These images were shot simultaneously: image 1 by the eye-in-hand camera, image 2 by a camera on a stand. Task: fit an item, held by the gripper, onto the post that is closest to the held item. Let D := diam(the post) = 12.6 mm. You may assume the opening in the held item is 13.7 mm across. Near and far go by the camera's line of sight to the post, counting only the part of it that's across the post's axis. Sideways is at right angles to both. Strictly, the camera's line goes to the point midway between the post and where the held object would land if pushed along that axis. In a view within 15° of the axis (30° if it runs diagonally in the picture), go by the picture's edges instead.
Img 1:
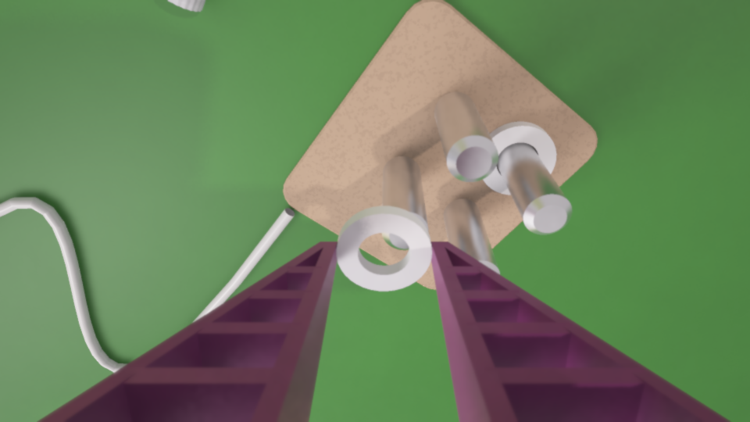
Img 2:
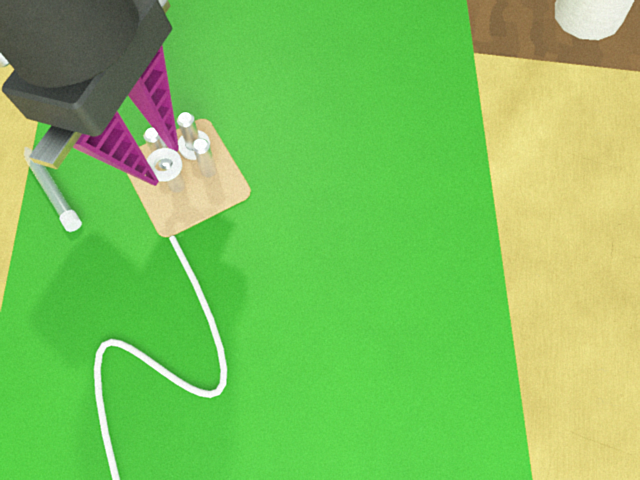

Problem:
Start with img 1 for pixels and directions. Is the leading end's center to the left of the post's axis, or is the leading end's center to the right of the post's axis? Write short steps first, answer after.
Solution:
Leading end at [384, 245], post at [405, 235]
Gap along the axis ≈ 1.6 mm
Pushed straight on, it lands at [384, 241]
Its miss has a component of 21.3 px to the left
Scale that way ≈ 3.74 px/mm
Offset = 21.3 / 3.74 = 5.7 mm
=> Left
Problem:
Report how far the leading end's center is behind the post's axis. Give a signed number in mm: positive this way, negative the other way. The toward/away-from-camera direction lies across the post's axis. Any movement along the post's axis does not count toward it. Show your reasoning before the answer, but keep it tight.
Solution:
Img 1: leading end at [384, 245], post at [405, 235]
Img 2: leading end at [164, 166], post at [166, 160]
Let g be the gap along the axis, d the offset away from img 1's camera, and s the offset to the right in img 1
s ≈ -5.7 mm
In img 1 it looks 2.2 mm out along the axis: 0.57 g + 0.82 d + 0.03 s = 2.2
In img 2 it looks -3.4 mm out along the axis: 0.56 g - 0.6 d + 0.57 s = -3.4
Solving: g = 1.6 mm, d = 1.8 mm
=> 1.8
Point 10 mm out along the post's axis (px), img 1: [406, 258]
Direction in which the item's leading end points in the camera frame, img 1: [0.00, -0.51, 0.86]
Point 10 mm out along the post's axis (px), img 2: [163, 152]
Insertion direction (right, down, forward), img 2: [0.02, 0.42, 0.91]
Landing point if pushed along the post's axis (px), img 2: [165, 167]
